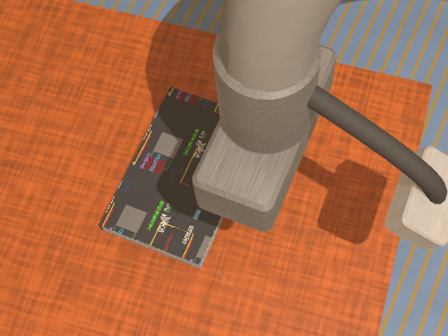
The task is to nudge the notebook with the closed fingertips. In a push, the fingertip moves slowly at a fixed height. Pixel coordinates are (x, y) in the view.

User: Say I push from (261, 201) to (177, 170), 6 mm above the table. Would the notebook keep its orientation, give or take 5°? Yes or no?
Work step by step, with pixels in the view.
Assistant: In the view, it goes mostly left.
The center of mass is at (184, 173).
The push's line passes through the center of mass.
Pushing left, through the center of mass, slides it with almost no turn.
Answer: Yes
